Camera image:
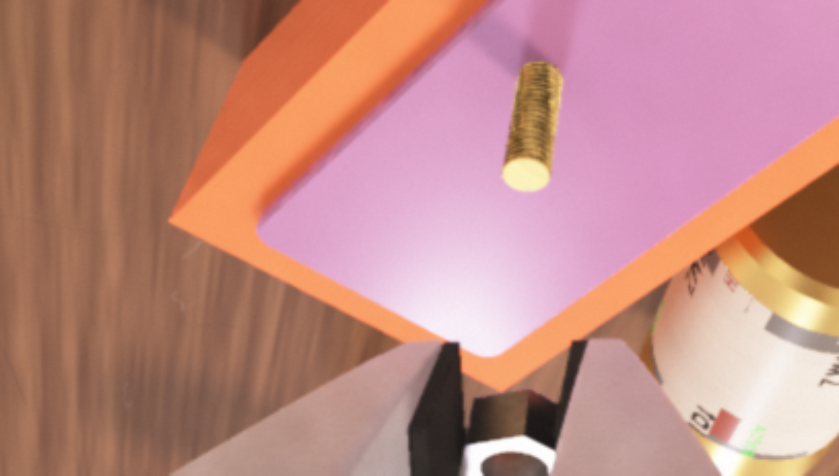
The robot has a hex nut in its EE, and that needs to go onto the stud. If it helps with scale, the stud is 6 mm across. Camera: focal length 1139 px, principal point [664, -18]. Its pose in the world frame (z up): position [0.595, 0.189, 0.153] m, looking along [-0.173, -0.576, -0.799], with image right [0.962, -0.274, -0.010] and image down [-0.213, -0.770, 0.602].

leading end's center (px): [520, 419]
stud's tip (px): [526, 175]
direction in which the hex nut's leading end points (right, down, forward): [0.01, -0.60, 0.80]
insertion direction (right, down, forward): [0.01, -0.60, 0.80]
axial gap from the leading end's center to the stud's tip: 33.8 mm
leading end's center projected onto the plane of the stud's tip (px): [552, 159]
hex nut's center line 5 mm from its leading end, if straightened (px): [514, 468]
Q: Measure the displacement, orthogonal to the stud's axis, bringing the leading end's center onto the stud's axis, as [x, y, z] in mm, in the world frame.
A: [-3.9, -1.7, 0.0]
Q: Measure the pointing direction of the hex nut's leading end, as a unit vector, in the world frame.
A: [0.00, 0.00, -1.00]
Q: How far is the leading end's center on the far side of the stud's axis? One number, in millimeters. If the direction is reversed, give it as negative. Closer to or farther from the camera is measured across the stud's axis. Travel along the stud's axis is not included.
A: -3.2
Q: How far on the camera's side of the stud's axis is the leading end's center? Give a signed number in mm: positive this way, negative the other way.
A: 3.2
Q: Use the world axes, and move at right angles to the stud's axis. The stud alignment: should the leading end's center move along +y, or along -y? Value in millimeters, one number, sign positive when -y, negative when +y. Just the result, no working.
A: 1.7
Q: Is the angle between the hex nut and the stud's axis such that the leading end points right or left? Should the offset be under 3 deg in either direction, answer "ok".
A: ok
